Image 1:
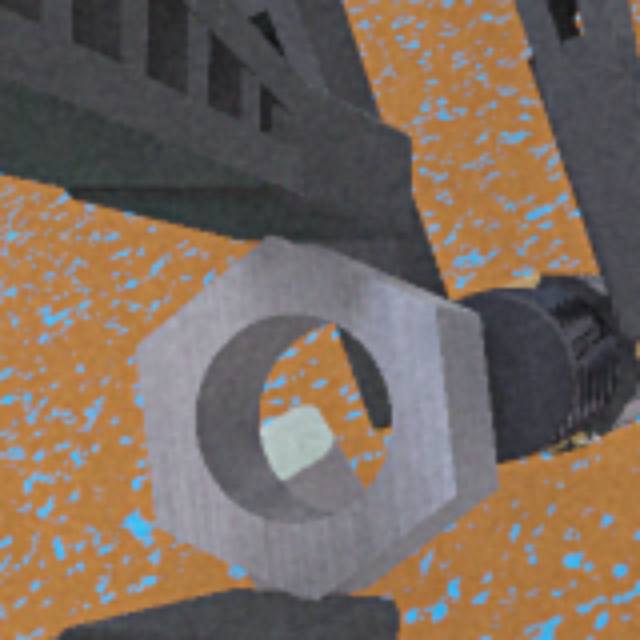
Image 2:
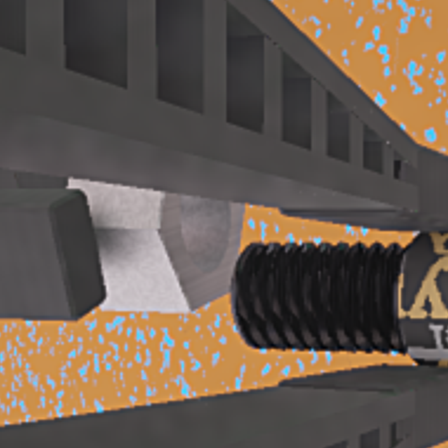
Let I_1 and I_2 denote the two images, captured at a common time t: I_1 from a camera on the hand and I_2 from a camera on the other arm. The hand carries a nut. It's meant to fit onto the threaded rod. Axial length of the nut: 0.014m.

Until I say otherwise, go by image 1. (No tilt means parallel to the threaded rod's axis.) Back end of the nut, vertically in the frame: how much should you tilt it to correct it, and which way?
5°, down

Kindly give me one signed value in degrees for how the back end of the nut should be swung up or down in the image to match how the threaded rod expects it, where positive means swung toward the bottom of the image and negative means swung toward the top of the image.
+5°

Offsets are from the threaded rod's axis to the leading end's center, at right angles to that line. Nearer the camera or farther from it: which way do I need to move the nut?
Nearer the camera.

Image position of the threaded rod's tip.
(491, 378)

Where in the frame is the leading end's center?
(348, 419)

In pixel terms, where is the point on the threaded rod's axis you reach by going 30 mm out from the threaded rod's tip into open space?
(398, 401)

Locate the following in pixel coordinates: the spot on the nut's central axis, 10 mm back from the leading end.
(308, 419)

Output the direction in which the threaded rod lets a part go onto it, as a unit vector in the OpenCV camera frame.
[0.24, -0.14, 0.96]

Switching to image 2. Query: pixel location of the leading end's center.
(206, 214)

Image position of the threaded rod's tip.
(254, 295)

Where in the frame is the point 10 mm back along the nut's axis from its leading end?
(140, 213)

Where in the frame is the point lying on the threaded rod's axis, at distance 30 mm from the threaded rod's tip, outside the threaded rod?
(69, 291)

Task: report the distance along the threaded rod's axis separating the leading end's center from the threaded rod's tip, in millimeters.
7.1

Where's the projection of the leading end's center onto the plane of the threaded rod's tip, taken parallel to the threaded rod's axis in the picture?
(252, 214)

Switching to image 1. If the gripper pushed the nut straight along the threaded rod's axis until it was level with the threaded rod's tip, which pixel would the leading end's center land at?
(372, 413)
